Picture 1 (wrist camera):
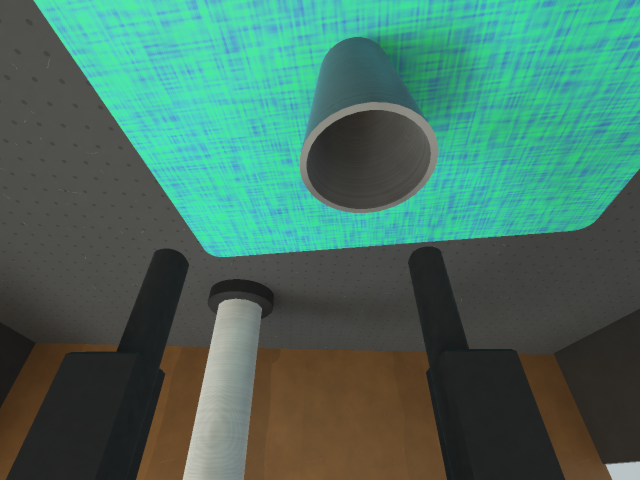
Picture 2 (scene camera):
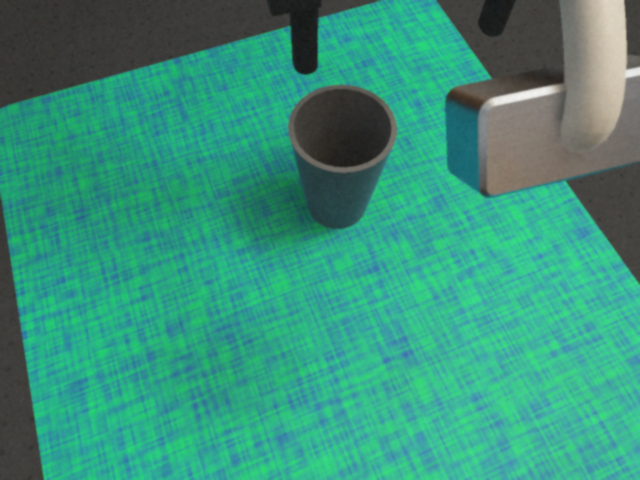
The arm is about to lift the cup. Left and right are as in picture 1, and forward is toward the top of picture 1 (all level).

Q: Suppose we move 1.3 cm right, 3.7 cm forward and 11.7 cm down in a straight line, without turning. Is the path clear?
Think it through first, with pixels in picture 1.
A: Path of the gripper's tip: (298, 257) to (325, 47)
Height above the table: 14.2 cm to 2.5 cm
After 5.1 cm, a finger hits the cup at (435, 147).
Answer: No.
